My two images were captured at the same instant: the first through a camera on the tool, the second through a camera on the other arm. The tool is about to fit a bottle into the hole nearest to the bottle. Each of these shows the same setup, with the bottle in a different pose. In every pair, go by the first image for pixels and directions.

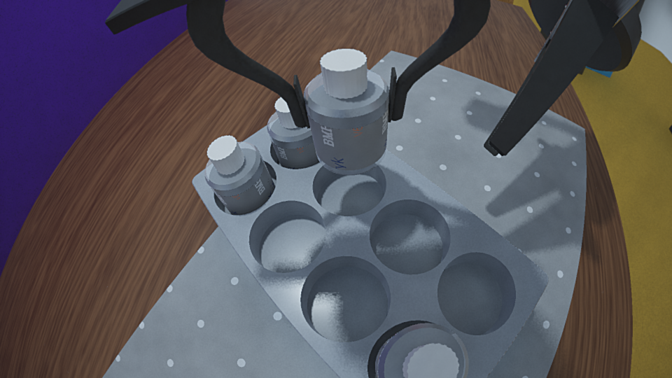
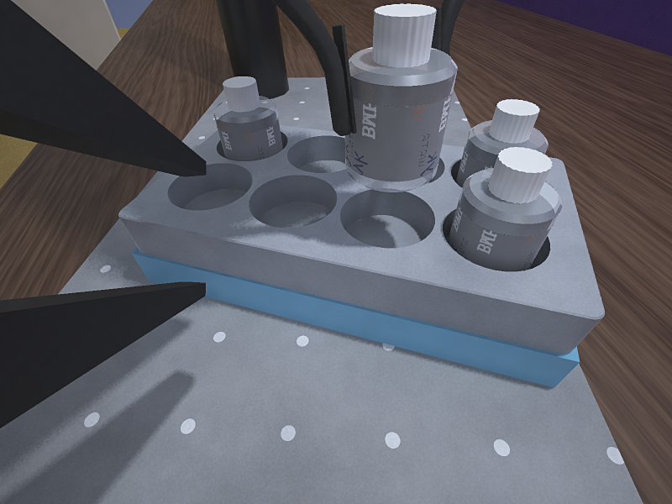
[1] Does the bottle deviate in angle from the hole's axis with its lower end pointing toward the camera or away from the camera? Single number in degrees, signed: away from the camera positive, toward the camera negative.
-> 0
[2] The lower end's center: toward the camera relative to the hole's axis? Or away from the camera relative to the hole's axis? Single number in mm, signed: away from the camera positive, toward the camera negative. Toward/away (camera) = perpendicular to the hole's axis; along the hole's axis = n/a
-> 2.1
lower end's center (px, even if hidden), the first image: (351, 150)
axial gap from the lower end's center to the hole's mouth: 24.7 mm

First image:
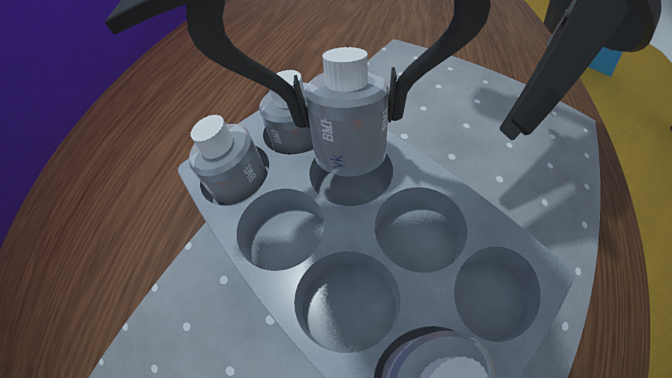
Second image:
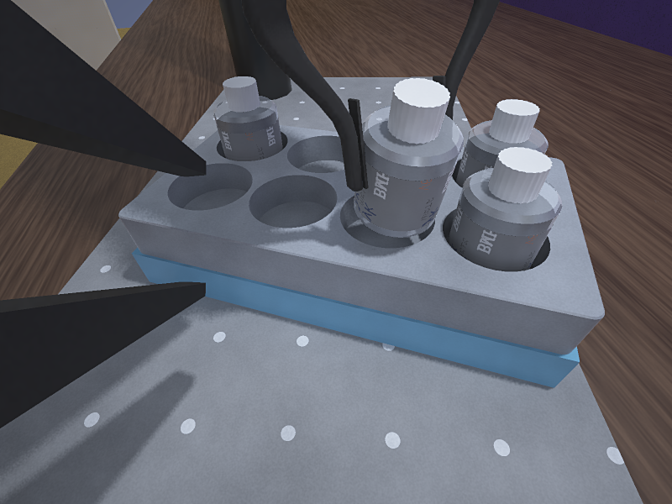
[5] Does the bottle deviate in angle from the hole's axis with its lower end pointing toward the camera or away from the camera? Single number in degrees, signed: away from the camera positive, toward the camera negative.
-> -9
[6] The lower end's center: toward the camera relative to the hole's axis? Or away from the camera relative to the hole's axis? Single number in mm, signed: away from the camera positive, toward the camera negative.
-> 4.2
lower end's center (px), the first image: (350, 154)
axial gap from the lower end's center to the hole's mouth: 6.3 mm

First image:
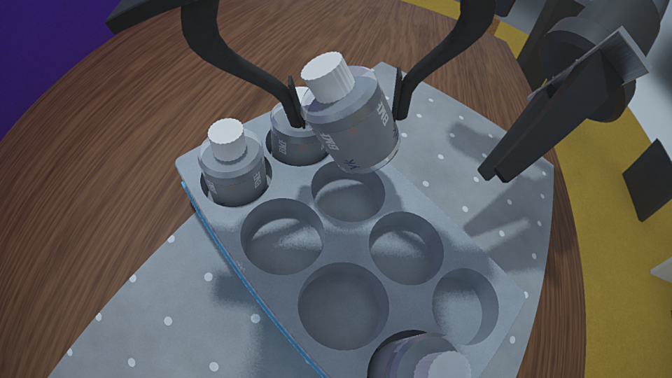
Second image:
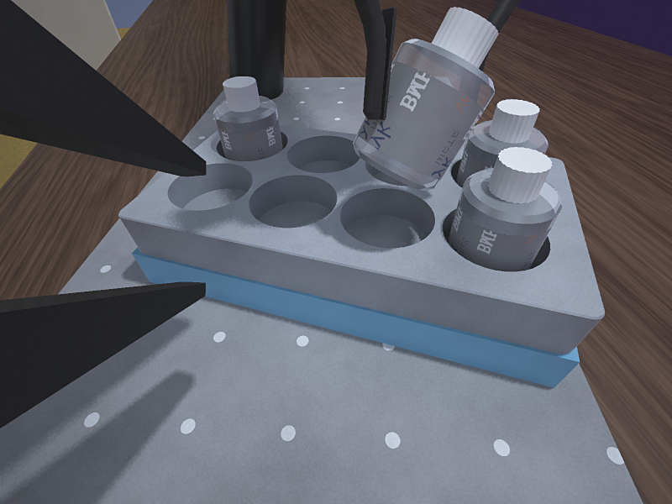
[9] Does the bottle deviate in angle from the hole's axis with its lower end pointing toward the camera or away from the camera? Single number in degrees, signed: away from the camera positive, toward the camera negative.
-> 11
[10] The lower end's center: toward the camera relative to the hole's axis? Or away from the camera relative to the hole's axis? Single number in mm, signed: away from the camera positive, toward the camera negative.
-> 6.9
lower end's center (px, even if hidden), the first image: (368, 147)
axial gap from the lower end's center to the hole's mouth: 27.1 mm
